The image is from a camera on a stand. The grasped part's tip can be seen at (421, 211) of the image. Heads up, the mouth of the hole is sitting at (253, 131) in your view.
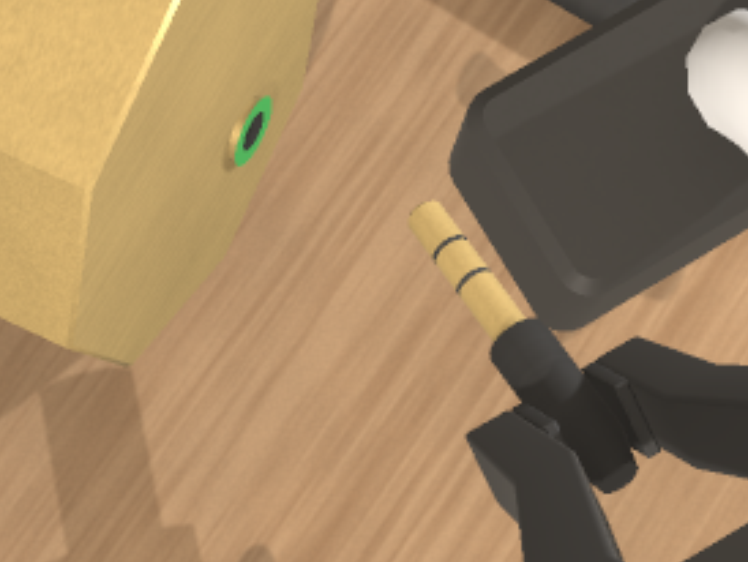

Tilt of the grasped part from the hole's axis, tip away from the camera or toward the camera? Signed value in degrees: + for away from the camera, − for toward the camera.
23
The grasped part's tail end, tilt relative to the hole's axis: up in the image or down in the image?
Down
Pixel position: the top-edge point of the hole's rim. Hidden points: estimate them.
(262, 111)
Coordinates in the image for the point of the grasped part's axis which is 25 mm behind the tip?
(501, 318)
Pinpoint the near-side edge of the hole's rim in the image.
(247, 128)
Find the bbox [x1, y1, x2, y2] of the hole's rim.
[243, 111, 263, 150]
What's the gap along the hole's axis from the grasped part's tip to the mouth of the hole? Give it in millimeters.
31.3 mm
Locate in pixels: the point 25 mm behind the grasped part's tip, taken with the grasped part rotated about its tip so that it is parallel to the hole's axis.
(561, 273)
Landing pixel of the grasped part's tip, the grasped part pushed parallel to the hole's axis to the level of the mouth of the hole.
(251, 136)
